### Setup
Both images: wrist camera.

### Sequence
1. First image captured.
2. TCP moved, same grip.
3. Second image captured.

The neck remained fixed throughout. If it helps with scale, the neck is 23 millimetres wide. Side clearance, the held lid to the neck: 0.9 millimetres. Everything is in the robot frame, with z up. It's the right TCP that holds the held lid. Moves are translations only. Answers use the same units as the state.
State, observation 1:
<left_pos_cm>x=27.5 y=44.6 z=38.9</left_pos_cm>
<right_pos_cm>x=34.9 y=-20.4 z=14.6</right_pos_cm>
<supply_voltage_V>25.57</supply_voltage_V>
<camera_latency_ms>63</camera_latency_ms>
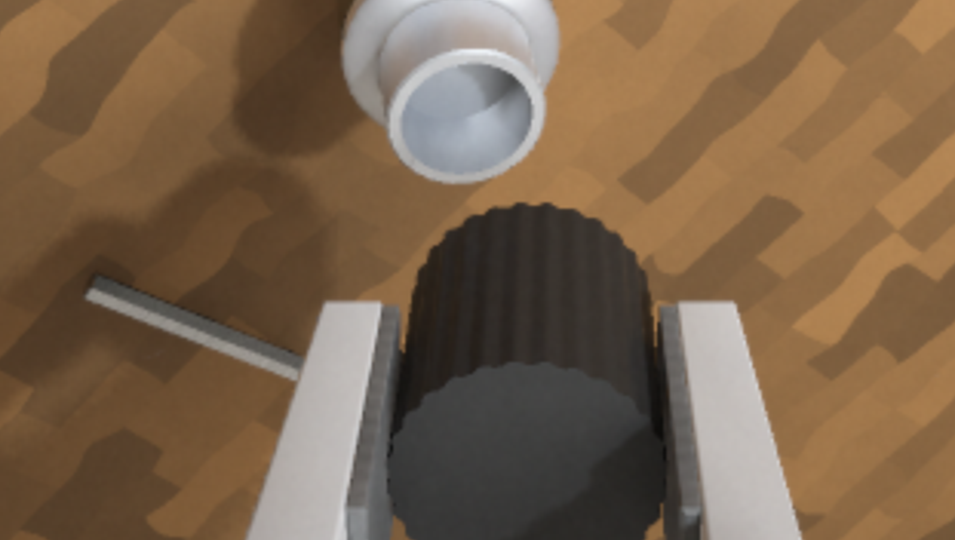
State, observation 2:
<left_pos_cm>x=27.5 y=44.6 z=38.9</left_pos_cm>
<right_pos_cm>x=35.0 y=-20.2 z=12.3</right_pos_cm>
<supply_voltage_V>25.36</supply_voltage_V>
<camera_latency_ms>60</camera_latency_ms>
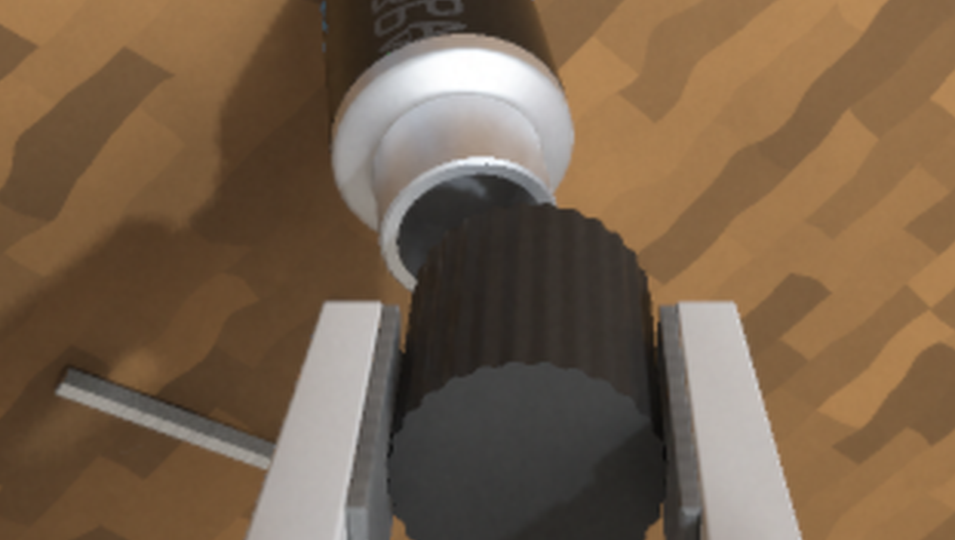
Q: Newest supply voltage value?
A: 25.36 V
